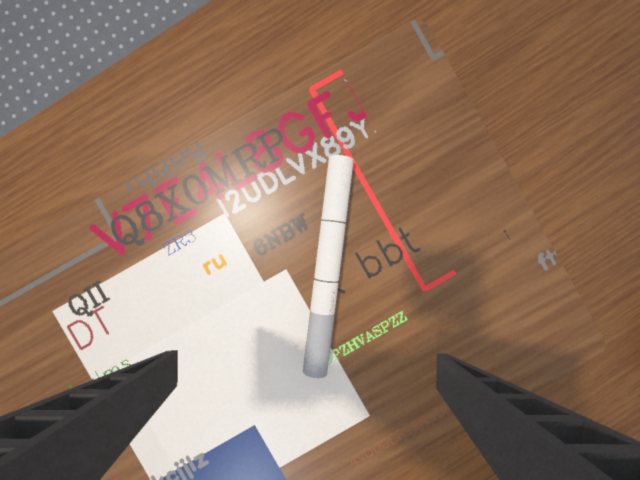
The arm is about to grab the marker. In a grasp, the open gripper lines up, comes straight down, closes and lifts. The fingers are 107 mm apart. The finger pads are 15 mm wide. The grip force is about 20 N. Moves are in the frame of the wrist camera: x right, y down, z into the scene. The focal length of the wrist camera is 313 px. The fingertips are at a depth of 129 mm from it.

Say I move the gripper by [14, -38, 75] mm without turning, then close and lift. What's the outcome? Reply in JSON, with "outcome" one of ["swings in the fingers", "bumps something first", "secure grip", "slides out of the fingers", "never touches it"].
{"outcome": "secure grip"}
